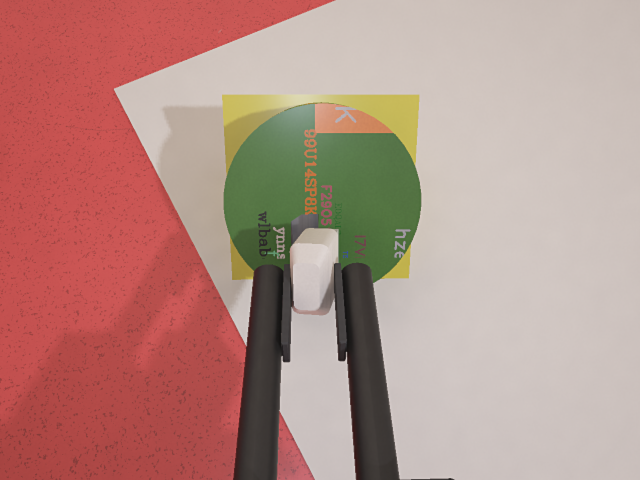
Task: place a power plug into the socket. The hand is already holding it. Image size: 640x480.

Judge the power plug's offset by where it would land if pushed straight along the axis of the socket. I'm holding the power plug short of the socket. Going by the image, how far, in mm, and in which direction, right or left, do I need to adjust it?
7.7 mm, left
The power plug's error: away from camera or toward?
Away from the camera.
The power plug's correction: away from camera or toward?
Toward the camera.
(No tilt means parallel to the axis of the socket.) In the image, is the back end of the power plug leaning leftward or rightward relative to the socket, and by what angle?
Leftward, 11.3°
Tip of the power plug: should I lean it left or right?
Left.
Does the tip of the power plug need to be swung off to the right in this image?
No.
